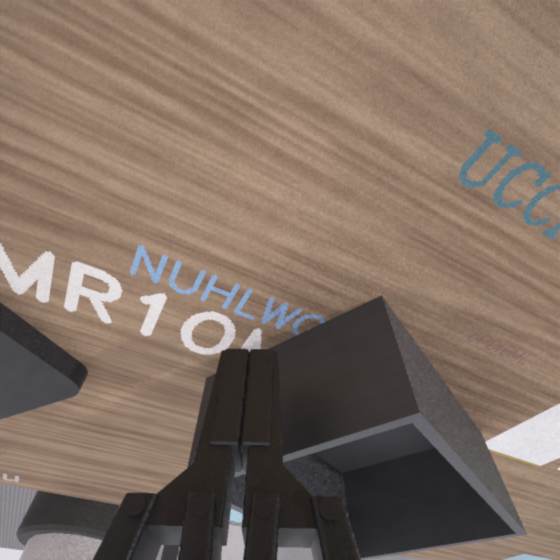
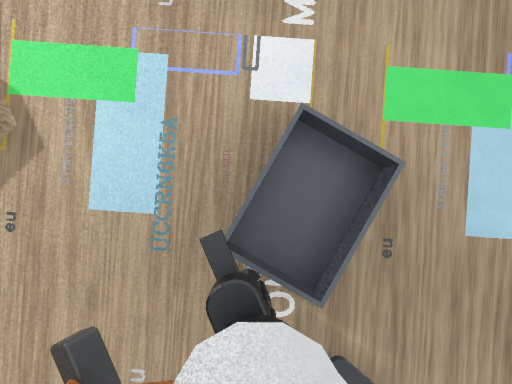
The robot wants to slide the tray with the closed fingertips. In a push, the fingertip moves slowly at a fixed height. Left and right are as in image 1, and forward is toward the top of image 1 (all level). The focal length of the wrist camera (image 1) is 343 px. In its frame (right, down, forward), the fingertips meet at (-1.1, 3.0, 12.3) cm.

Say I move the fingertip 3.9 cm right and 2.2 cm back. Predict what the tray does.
It slides, and turns clockwise by about 15° (seen from above).

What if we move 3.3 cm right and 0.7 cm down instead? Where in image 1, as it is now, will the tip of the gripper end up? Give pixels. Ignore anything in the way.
(340, 350)
